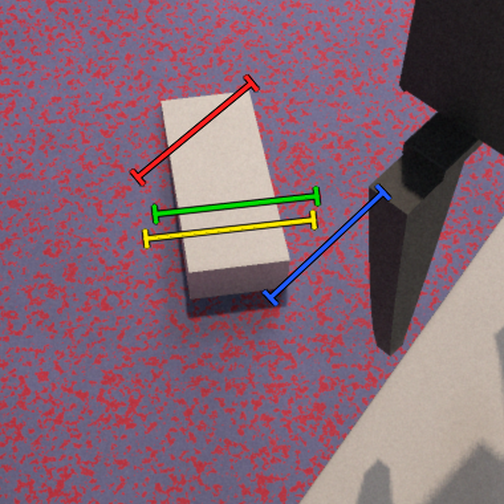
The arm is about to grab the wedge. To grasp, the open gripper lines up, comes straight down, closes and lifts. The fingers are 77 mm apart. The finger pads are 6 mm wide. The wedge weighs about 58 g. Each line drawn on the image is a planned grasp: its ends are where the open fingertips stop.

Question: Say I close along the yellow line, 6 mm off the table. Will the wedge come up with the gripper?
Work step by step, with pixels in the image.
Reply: Open fingertips: [146, 238] and [313, 219]
Way in: clear.
The fingers overlap it by 12 mm from their tips.
Width at the pads: 43 mm
Once gripped, the pads press on it head-on.
Weight: about 58 g
Center of mass: [225, 207], 11 mm horizontally from the middle of where it's gripped
The pads can hold that.
Answer: Yes
